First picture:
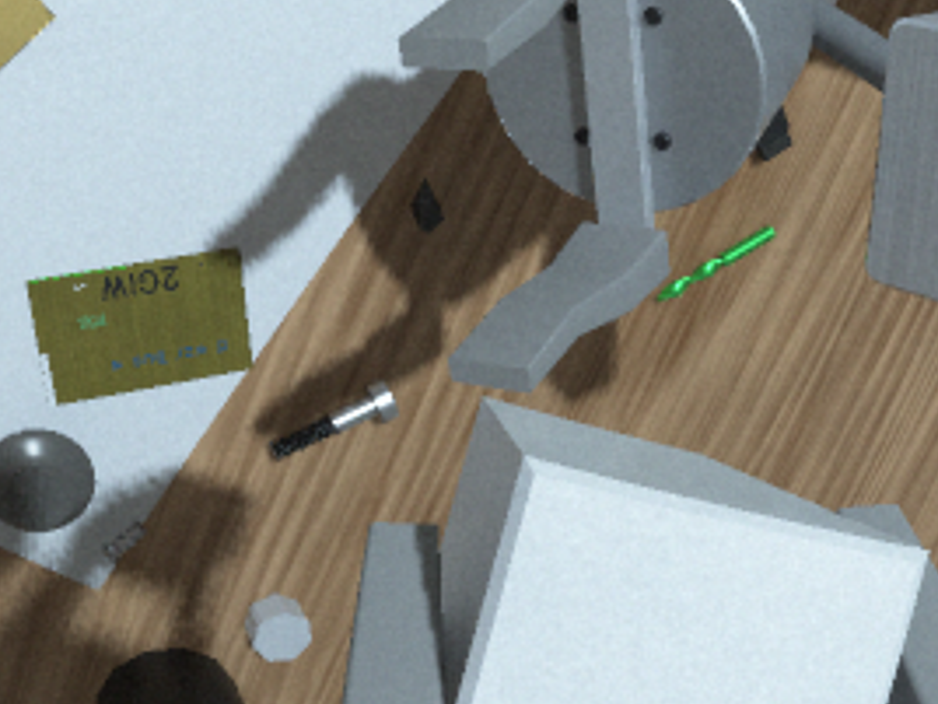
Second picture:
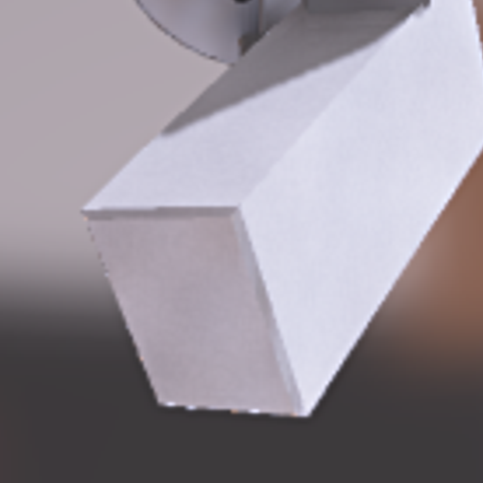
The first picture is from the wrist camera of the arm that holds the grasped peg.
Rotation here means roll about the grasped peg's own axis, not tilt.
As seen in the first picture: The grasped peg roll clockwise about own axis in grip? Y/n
Yes
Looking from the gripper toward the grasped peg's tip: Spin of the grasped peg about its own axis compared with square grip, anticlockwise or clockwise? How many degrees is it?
Clockwise, 16°
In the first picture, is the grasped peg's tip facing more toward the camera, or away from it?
Away
